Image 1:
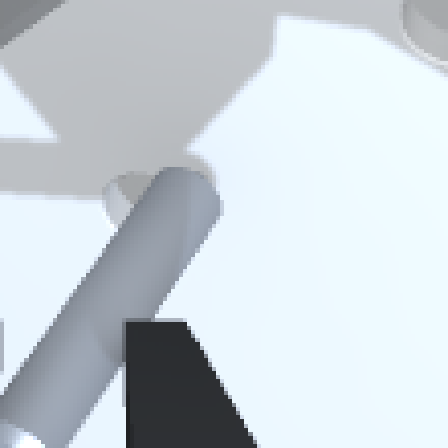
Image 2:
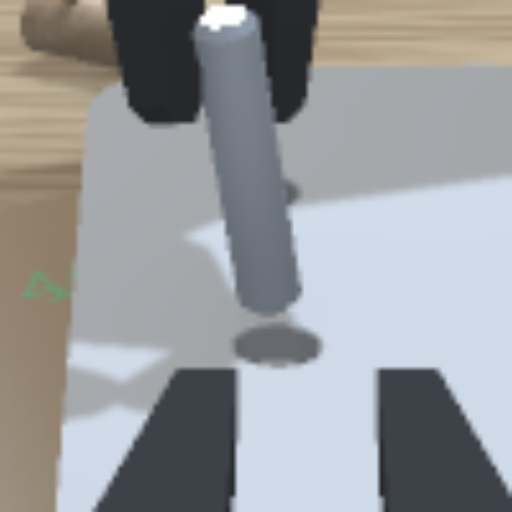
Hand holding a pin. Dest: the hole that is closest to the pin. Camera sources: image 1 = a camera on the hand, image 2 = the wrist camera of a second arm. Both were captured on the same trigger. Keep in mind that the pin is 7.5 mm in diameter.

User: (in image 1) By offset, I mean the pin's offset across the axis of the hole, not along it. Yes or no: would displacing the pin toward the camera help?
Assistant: No
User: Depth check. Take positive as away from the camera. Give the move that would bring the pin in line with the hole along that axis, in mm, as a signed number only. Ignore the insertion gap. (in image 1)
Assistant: +6.8
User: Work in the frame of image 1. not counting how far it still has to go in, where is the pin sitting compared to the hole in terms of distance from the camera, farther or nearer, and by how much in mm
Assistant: nearer, 6.8 mm
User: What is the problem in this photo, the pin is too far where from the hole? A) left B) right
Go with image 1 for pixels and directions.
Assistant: B
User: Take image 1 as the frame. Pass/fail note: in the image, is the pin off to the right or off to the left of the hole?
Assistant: Off to the right
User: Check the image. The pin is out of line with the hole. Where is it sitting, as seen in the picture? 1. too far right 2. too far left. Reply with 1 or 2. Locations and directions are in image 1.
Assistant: 1
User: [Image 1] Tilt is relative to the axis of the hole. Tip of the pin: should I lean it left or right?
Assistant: Left.
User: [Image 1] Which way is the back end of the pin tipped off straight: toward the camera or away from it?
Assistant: The back end is tipped away from the camera.
